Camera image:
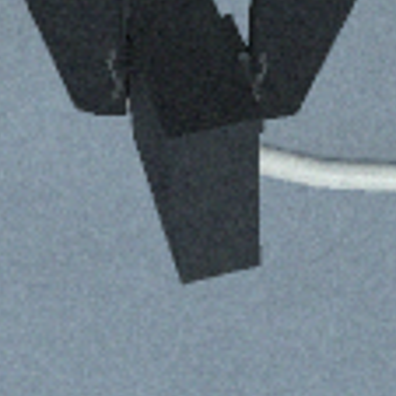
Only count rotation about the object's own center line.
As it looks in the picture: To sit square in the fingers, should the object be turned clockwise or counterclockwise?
Clockwise
